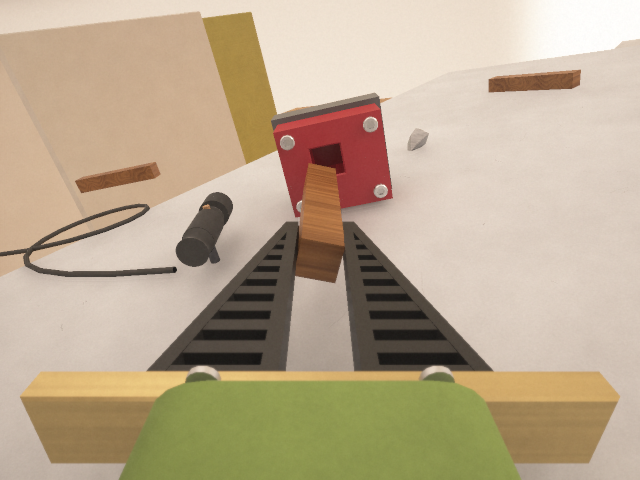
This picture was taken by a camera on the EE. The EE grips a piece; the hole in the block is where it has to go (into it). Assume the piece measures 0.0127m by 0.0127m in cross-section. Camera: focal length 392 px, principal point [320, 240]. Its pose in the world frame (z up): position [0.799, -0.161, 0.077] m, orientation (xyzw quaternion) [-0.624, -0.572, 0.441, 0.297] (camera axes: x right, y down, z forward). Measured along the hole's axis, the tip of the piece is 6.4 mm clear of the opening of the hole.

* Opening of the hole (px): [327, 161]
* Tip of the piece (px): [319, 178]
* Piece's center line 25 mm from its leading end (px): [319, 197]
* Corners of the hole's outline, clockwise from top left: [309, 149], [339, 143], [344, 172], [315, 178]
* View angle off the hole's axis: 15 deg
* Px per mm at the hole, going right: 2.1
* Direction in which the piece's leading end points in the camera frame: [0.00, -0.44, 0.90]
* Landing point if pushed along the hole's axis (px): [319, 174]
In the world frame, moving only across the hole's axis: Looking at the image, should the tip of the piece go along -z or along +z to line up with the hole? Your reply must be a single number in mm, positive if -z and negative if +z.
-5.5
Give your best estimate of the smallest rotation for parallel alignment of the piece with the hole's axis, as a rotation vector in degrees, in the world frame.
[0, 0, 0]
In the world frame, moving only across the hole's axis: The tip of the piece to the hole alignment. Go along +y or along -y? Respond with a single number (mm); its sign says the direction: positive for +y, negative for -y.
5.1
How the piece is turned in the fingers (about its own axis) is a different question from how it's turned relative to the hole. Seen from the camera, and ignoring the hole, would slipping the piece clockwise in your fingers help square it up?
No
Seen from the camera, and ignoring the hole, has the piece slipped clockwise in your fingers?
Yes
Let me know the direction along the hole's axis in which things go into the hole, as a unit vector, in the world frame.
[-1.00, -0.05, 0.00]
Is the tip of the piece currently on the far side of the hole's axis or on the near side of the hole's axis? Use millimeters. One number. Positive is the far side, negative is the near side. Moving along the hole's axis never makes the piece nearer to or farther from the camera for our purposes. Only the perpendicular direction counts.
6.4
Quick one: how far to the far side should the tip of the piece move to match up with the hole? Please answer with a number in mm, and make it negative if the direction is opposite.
-6.4
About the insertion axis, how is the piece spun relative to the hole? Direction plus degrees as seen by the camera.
CW 24°
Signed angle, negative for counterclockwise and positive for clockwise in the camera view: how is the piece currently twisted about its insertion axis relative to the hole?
24°
